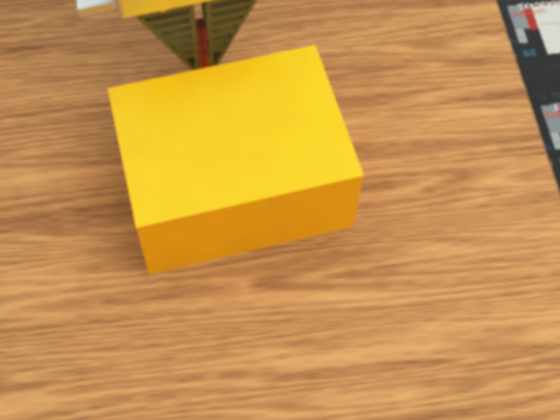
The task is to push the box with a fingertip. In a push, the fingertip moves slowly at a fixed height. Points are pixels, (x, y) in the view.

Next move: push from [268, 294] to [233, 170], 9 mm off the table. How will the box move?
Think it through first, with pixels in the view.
In the view, it goes mostly up.
The center of mass is at [233, 158]. Projected to the push's height, it's at [233, 174].
The push's line passes through the center of mass.
Pushing up, through the center of mass, slides it with almost no turn.
Answer: It slides along with almost no turn.
